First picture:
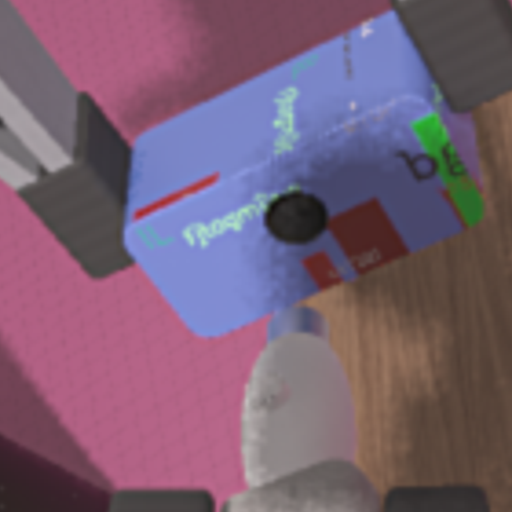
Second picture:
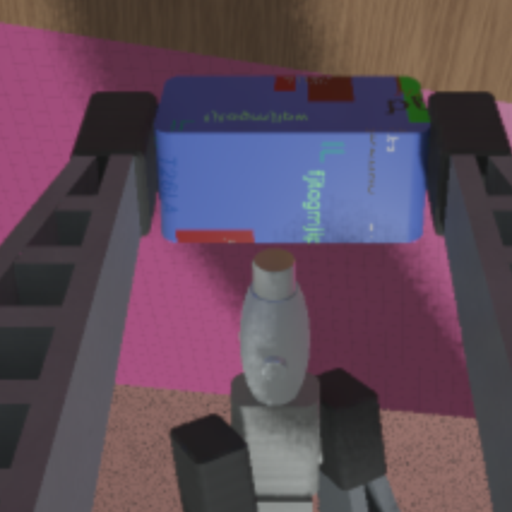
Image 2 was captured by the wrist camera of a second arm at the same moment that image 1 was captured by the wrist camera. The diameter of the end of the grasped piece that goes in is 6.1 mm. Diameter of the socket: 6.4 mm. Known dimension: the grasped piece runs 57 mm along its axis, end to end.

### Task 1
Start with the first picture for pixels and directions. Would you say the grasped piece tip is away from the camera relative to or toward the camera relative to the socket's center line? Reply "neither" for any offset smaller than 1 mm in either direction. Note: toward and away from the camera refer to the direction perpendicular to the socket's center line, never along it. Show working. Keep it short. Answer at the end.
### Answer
The first picture: leading end at [297, 328], socket at [296, 218]
The second picture: leading end at [274, 260], socket at [291, 213]
Let g be the gap along the axis, d the offset away from the first picture's camera, and s the offset to the right in the first picture
s ≈ 0.0 mm
In the first picture it looks 10.5 mm out along the axis: 0.59 g + 0.81 d = 10.5
In the second picture it looks 6.7 mm out along the axis: 0.84 g - 0.47 d - 0.25 s = 6.7
Solving: g = 10.8 mm, d = 5.1 mm
Answer: Away
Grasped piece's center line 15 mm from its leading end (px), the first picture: [298, 435]
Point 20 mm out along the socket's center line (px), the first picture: [298, 350]
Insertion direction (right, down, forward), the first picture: [-0.01, -0.73, 0.68]
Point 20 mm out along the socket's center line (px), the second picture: [291, 331]
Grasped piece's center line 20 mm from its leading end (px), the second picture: [274, 369]
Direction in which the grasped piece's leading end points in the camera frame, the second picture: [0.00, -0.89, -0.45]
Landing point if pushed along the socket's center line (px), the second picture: [273, 195]
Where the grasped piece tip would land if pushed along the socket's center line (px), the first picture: [296, 259]
